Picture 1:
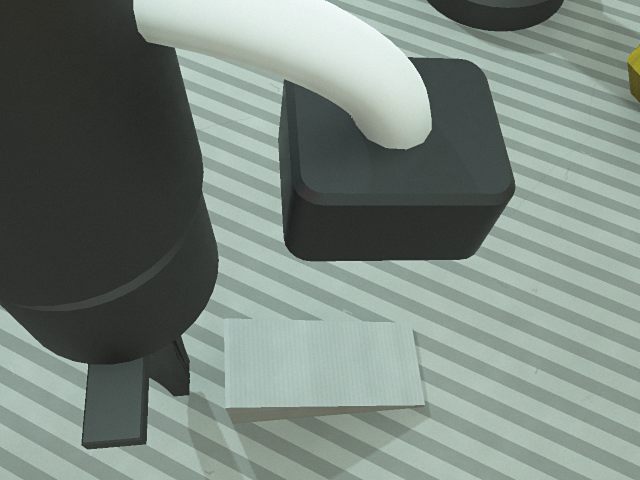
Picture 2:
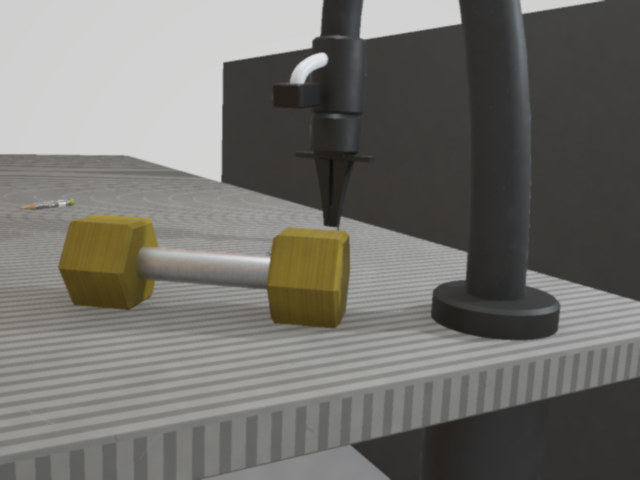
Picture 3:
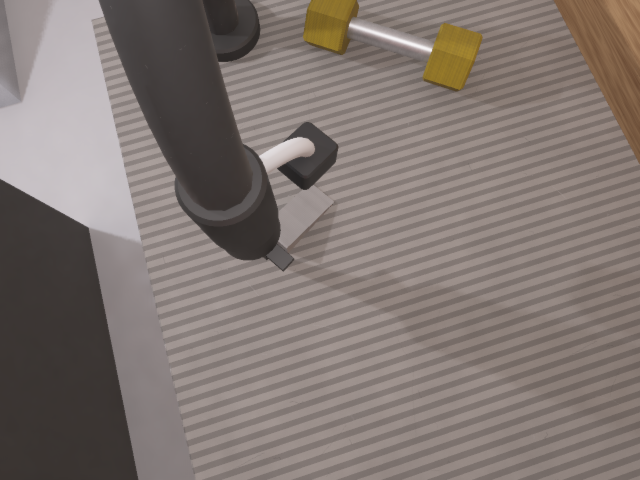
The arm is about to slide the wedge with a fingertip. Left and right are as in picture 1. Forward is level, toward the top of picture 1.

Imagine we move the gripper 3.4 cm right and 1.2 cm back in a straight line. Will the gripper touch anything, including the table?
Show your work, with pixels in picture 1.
Path of the gripper's tip: (182, 379) to (264, 409)
Height above the table: 0.7 cm to 0.7 cm
After 1.7 cm, a finger hits the wedge at (224, 365).
Answer: Yes.
